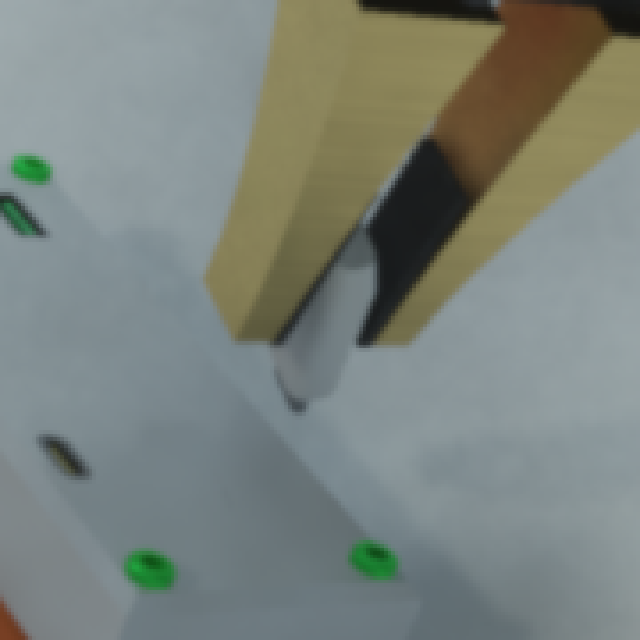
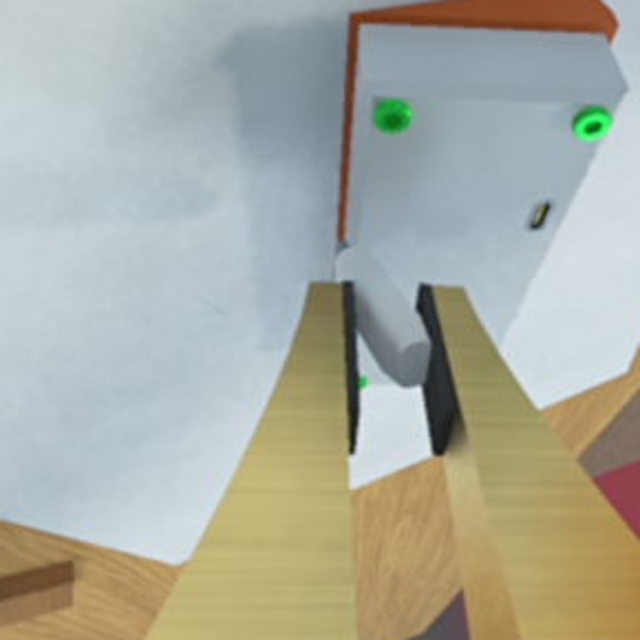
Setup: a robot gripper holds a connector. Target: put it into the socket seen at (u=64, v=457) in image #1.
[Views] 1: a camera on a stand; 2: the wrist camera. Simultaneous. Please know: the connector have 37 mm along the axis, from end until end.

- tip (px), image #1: [289, 390]
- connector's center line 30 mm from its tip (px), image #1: [336, 267]
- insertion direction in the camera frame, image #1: [-0.30, 0.84, 0.45]
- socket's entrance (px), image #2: [540, 216]
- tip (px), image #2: [341, 255]
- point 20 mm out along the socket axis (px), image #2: [562, 297]
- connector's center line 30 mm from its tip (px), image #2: [398, 341]
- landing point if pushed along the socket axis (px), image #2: [340, 242]
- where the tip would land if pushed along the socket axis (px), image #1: [281, 412]

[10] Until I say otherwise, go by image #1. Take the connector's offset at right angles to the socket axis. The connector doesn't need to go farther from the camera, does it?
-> No, it doesn't.

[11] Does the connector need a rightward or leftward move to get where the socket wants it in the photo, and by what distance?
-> Leftward, 25.5 mm

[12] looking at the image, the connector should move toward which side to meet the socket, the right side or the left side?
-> the left side

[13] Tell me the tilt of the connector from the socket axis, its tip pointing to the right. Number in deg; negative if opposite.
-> 1

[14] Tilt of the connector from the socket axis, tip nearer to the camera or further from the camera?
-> further

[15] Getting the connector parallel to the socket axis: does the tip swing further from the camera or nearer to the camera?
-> nearer
